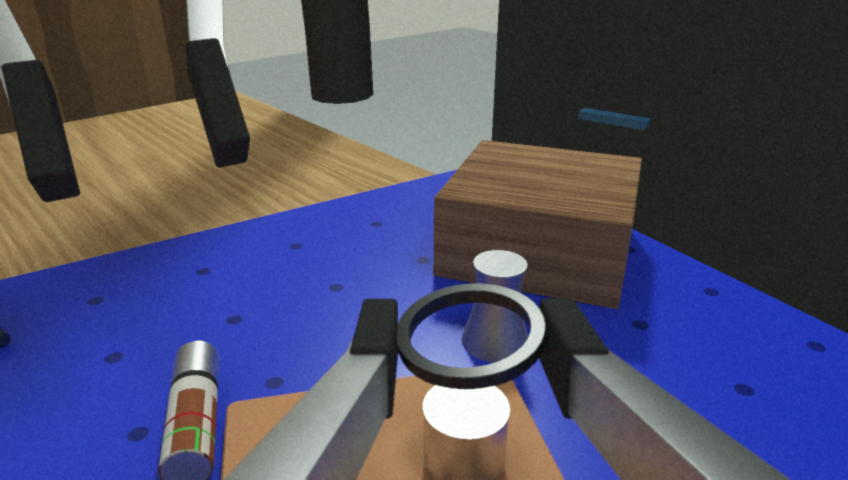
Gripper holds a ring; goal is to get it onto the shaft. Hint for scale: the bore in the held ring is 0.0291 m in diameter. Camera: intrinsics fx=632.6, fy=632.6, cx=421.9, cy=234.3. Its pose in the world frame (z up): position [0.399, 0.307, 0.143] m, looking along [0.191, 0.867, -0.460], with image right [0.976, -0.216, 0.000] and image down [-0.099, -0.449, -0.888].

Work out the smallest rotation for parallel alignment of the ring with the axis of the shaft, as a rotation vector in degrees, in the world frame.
[-1, 7, 0]
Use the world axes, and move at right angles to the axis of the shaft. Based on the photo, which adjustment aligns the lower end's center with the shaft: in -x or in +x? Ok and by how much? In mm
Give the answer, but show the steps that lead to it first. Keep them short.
Move right ≈ -0.4 mm, along [0.95, -0.30, 0.00]
Move away from the camera ≈ 4.6 mm, along [0.30, 0.95, 0.00]
x: -0.4 × 0.95 + 4.6 × 0.3 = 1.0 mm
=> 1.0 mm +x
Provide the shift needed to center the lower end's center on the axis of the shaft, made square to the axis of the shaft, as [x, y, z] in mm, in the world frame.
[1.0, 4.5, 0.0]
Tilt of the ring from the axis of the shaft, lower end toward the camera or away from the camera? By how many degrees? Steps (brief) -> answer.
If it were straight, the ring would be seen about 53° from end-on
It's seen about 51° from end-on
Its upper end leans 53 - 51 = 2° toward the camera, so its lower end points away from the camera
=> 2° away
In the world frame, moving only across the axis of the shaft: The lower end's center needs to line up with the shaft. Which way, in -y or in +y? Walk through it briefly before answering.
Move right ≈ -0.4 mm, along [0.95, -0.30, 0.00]
Move away from the camera ≈ 4.6 mm, along [0.30, 0.95, 0.00]
y: -0.4 × -0.3 + 4.6 × 0.95 = 4.5 mm
=> +y
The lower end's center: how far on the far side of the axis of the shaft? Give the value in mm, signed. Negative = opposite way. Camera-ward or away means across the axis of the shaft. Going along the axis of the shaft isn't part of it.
-4.6
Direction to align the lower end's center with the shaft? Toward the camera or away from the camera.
Away
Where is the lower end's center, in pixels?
(470, 338)
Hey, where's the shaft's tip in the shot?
(466, 406)
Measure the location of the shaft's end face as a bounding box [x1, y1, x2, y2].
[423, 378, 509, 438]
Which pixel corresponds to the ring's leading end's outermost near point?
(468, 391)
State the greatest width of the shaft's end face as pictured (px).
86
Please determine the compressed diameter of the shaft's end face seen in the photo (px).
60
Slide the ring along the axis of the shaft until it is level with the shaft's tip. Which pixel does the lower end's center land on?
(467, 418)
